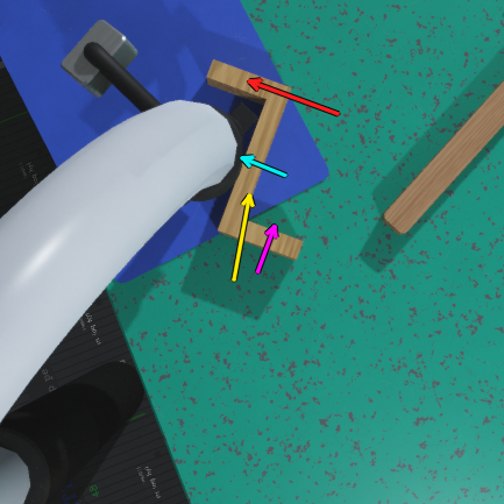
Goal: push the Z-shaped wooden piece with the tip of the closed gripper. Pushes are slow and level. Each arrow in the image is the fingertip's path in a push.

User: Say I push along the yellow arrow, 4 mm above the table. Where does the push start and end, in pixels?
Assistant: From [234, 279] to [249, 195]

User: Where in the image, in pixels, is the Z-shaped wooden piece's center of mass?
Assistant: [254, 161]

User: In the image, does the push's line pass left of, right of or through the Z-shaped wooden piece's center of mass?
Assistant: Through it

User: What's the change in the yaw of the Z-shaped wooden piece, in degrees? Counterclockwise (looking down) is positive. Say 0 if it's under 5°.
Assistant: 0
